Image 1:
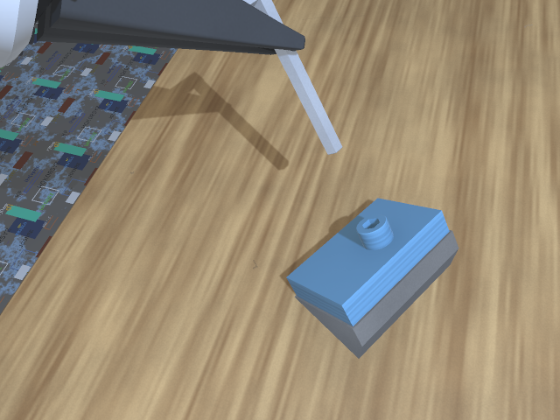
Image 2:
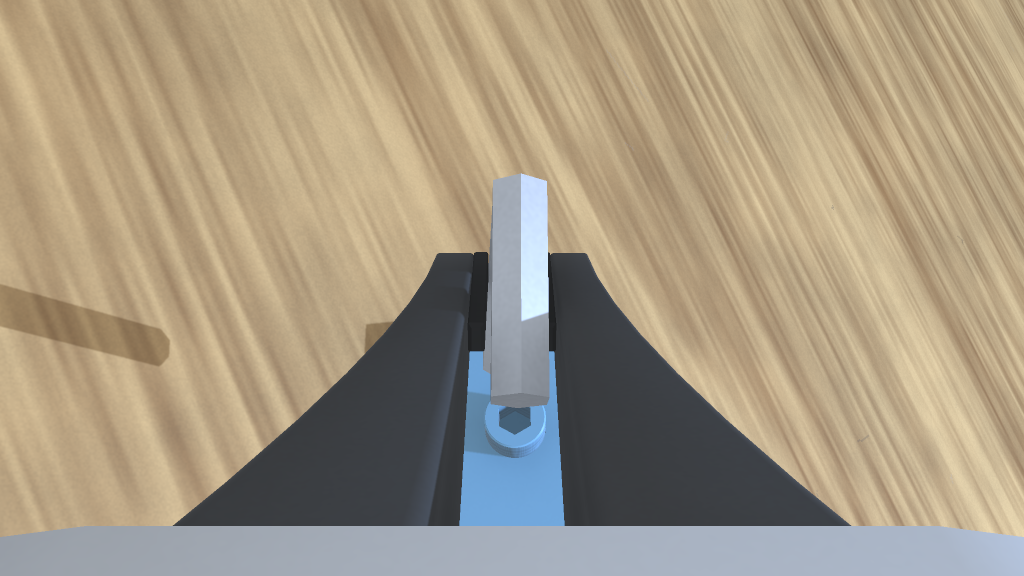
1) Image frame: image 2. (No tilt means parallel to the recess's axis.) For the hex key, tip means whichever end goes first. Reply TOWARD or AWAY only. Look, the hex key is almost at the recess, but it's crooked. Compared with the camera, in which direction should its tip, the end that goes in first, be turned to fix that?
TOWARD
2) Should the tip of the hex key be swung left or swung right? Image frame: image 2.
It should be swung right.
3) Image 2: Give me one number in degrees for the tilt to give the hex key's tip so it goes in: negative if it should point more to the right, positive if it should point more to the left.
-3°
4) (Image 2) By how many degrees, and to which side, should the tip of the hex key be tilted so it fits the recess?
3° to the right
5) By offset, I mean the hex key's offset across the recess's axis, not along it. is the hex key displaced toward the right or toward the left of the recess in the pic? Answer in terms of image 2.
toward the left
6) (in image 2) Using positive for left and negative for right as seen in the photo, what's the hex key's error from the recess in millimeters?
+2.2 mm
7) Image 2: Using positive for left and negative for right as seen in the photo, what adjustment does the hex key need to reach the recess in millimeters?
-2.2 mm
